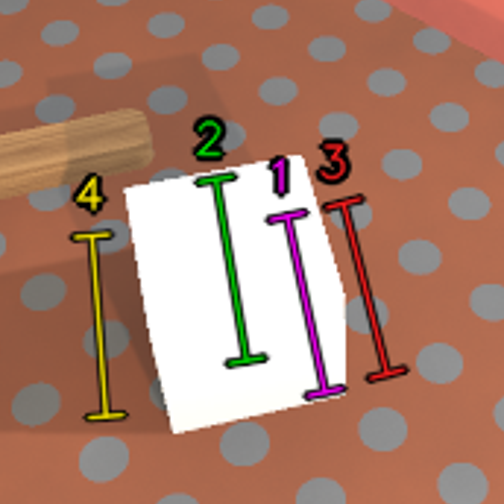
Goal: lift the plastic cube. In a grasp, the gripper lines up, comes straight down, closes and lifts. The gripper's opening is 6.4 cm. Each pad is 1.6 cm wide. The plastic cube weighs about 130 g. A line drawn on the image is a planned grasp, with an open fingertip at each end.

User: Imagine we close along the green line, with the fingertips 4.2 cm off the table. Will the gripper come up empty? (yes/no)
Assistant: no
